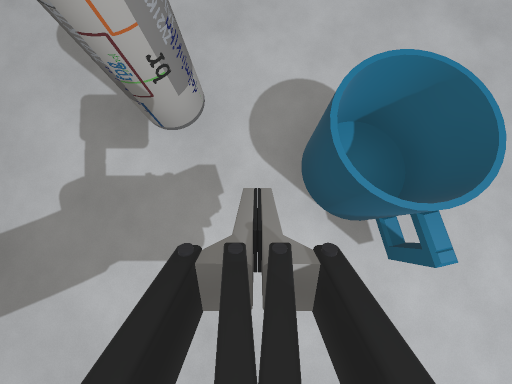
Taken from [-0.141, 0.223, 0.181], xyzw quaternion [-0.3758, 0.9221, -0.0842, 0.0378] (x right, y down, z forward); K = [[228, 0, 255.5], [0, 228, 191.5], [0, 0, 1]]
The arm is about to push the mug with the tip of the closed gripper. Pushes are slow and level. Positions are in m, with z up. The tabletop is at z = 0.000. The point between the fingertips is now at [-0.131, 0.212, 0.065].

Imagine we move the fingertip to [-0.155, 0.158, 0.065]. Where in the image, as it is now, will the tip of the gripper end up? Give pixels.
[361, 163]

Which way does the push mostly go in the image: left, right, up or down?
right

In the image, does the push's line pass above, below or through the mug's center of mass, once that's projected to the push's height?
Through it

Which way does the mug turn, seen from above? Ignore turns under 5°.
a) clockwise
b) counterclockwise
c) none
c
